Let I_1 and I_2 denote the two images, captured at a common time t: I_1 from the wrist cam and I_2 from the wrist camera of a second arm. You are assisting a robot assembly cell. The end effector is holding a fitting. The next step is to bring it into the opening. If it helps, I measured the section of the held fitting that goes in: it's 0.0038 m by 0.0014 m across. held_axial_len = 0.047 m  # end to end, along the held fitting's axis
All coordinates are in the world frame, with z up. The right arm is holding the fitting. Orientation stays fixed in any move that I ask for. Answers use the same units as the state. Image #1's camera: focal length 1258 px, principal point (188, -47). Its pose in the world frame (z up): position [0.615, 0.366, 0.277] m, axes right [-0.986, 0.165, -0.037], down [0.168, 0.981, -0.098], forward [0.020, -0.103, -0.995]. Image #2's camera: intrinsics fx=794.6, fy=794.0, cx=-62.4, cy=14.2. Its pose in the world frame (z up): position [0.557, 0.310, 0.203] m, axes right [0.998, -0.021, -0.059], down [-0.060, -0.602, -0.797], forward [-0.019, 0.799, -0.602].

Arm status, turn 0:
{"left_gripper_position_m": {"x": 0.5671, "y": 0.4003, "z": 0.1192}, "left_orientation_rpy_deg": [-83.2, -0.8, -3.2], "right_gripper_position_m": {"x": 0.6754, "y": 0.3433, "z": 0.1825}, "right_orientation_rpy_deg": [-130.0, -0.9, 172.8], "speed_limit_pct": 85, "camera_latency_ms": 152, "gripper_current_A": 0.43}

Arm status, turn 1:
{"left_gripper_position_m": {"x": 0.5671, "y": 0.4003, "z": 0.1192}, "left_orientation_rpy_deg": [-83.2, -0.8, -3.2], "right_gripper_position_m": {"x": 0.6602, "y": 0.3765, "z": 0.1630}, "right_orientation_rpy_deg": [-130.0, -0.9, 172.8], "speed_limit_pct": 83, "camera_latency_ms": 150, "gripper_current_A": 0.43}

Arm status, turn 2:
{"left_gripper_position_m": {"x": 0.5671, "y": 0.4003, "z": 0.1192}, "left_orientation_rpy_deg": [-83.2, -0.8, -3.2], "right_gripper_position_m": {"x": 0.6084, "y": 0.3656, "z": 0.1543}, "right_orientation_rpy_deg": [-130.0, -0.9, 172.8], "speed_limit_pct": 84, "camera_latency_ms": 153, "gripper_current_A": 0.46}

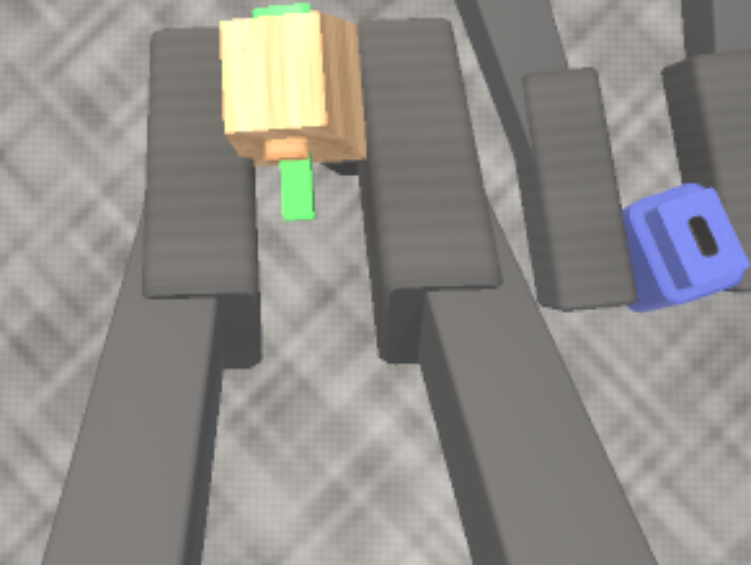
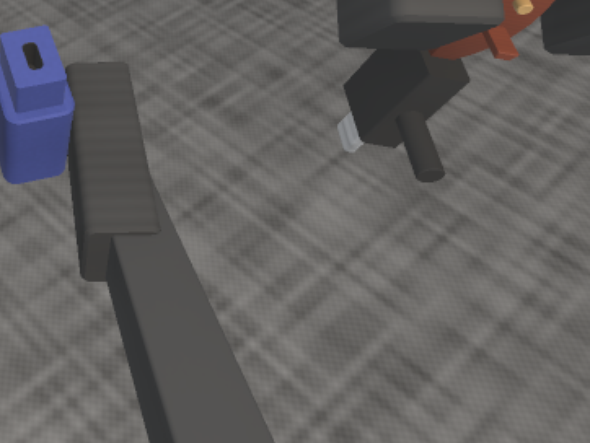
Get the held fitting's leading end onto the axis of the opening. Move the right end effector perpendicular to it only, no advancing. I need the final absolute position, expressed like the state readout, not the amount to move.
{"x": 0.5734, "y": 0.3811, "z": 0.1581}
